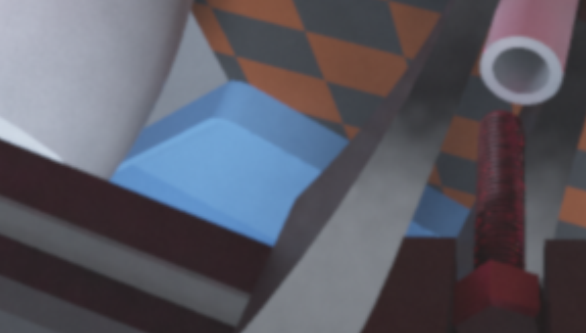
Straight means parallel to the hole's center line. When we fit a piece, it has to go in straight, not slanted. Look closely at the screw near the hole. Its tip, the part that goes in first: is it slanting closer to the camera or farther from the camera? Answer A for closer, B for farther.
B
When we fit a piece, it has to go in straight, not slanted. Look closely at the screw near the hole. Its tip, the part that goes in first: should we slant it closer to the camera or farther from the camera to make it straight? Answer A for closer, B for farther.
A
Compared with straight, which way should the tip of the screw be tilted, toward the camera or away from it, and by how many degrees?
Toward the camera, 6°
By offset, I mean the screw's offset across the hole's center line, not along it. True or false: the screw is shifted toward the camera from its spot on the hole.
False
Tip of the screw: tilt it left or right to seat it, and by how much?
Right by 8°
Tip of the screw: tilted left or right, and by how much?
Left by 8°
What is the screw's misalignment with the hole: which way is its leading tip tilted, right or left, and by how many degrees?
Left, 8 degrees
